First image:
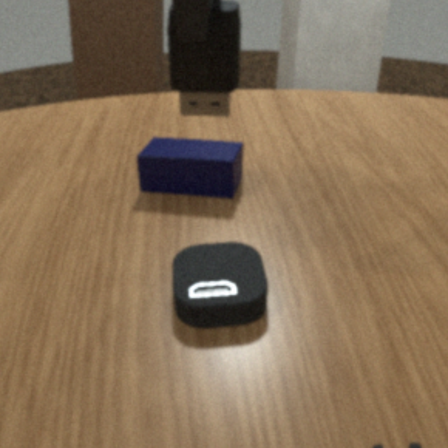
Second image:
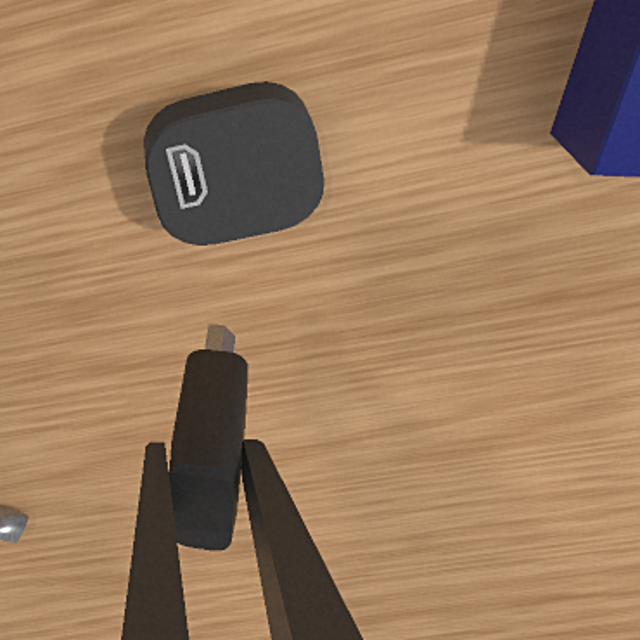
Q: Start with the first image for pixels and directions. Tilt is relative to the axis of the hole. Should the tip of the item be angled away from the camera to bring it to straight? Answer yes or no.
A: no
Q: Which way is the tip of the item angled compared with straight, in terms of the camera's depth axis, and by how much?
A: Away from the camera, 11.1°
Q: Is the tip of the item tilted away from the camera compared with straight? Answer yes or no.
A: yes
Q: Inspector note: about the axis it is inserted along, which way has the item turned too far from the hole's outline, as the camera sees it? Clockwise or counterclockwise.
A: clockwise
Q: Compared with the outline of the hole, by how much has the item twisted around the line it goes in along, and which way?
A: Clockwise, 12.3°.
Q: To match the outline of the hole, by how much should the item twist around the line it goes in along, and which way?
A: Anticlockwise, 12.3°.
